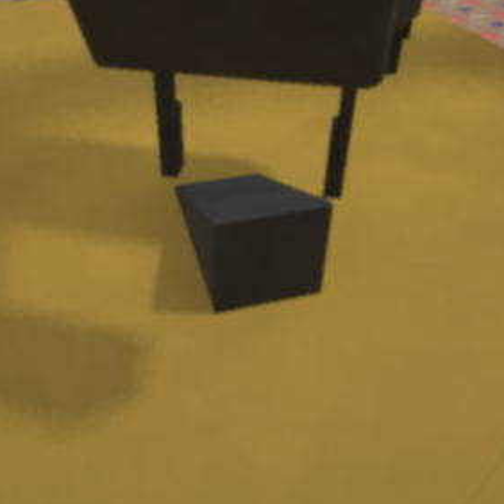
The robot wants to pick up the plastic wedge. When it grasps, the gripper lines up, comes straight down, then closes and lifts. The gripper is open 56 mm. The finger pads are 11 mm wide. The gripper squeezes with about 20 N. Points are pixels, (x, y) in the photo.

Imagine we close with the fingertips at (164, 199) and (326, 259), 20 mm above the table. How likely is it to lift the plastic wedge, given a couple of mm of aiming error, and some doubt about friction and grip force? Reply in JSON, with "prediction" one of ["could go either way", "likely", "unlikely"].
{"prediction": "unlikely"}
